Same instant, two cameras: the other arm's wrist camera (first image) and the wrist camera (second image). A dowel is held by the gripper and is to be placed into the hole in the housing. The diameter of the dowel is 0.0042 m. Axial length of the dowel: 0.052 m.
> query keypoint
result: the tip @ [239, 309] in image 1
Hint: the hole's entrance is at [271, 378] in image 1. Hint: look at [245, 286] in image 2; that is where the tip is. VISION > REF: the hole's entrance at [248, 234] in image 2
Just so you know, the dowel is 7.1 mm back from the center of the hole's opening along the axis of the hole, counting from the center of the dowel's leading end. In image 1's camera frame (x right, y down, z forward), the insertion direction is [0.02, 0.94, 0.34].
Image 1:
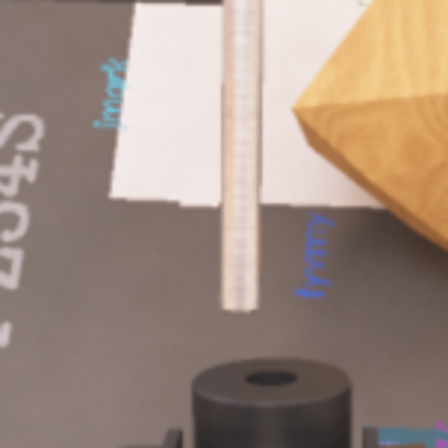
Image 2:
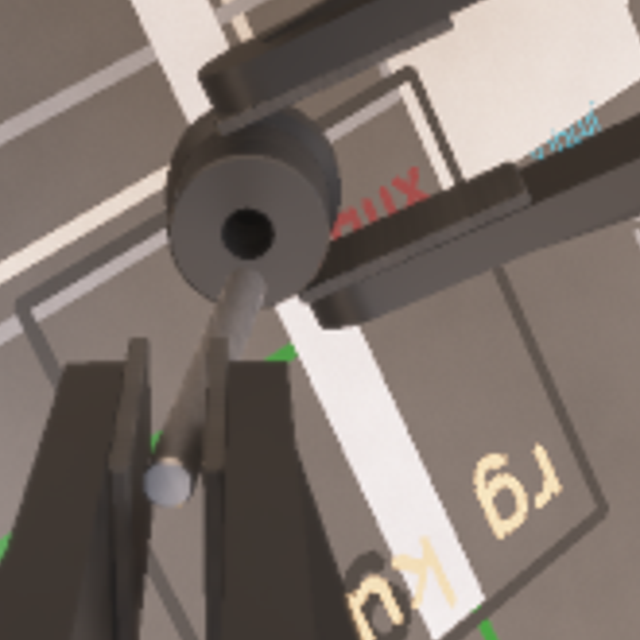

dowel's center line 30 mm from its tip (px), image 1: [243, 10]
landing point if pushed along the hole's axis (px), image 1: [241, 374]
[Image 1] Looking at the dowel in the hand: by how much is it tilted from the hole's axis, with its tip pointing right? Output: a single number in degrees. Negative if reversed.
-2
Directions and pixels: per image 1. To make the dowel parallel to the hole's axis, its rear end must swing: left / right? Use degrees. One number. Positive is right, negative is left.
-2
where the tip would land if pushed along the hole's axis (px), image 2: [247, 266]
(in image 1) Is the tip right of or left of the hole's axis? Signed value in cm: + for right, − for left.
-0.31
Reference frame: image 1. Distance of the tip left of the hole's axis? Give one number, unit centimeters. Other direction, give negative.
+0.31
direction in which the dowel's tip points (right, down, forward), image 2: [0.11, -0.31, 0.94]
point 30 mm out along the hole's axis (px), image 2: [237, 323]
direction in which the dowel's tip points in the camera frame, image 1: [-0.02, 0.96, 0.27]
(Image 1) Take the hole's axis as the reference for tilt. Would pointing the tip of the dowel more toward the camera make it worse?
Yes
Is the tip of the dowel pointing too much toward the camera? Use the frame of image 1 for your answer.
Yes
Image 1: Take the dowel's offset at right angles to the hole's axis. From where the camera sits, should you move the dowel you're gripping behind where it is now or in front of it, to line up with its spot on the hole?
In front
